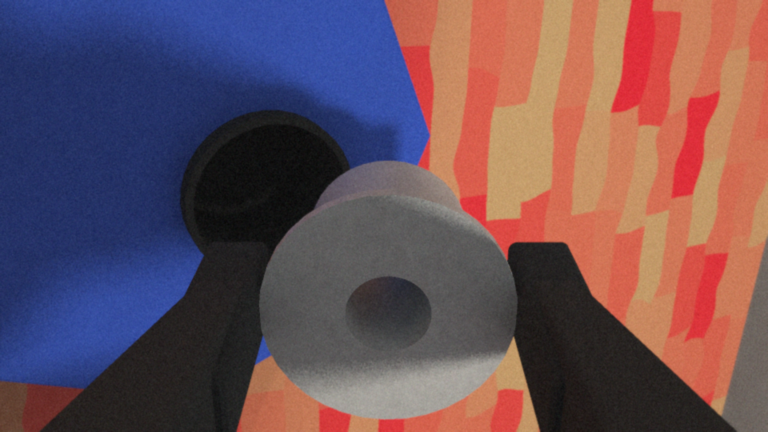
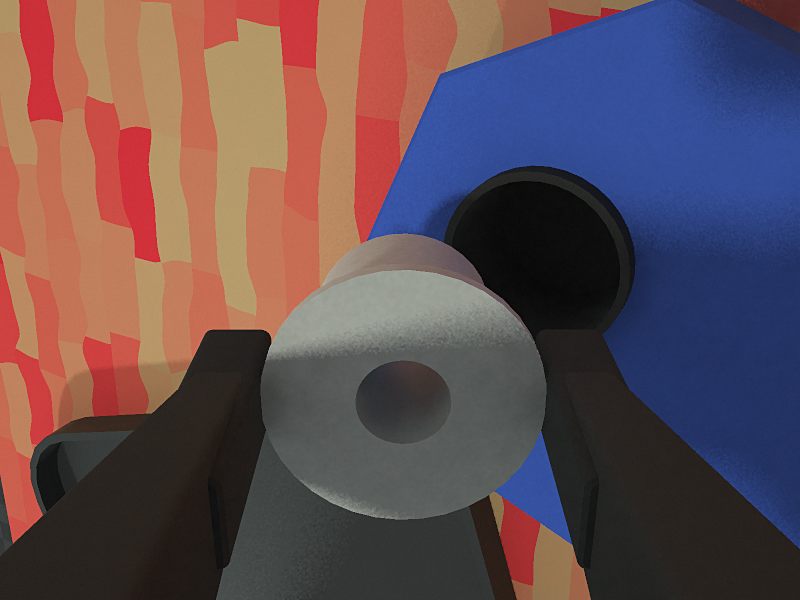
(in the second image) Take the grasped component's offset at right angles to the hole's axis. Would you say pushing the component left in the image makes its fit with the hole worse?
Yes
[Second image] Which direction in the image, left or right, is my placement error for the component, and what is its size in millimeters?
Left, 11.7 mm
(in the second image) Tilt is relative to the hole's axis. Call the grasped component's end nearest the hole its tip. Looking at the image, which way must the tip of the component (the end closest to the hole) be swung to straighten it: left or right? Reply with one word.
right
